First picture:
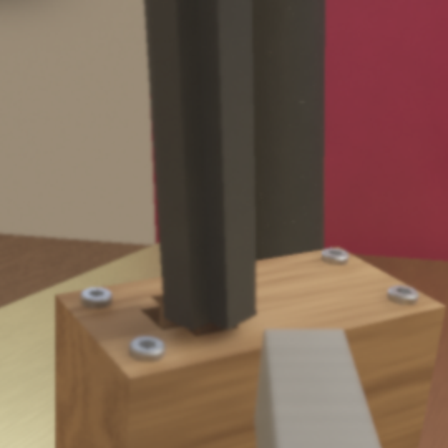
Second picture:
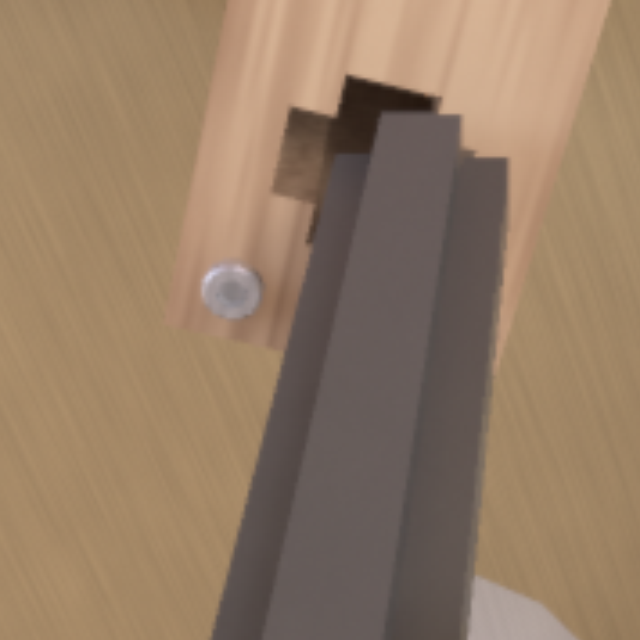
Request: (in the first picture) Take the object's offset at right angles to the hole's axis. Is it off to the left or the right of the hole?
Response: right

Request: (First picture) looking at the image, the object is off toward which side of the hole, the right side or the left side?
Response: the right side

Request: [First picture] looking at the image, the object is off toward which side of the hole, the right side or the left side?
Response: the right side

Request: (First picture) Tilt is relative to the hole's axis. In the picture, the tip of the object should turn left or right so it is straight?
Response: left

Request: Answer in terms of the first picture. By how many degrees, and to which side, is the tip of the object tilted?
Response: 6° to the right

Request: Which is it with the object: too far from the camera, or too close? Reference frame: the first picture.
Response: Too close to the camera, 3.5 mm.

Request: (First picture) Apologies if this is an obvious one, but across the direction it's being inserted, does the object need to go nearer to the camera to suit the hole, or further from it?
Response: further

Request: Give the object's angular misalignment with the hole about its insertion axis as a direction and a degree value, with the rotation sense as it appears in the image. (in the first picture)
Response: anticlockwise 14 deg

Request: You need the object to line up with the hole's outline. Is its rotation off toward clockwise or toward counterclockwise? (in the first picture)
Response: It's off toward counterclockwise.

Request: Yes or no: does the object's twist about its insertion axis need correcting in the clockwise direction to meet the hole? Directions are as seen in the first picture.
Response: Yes
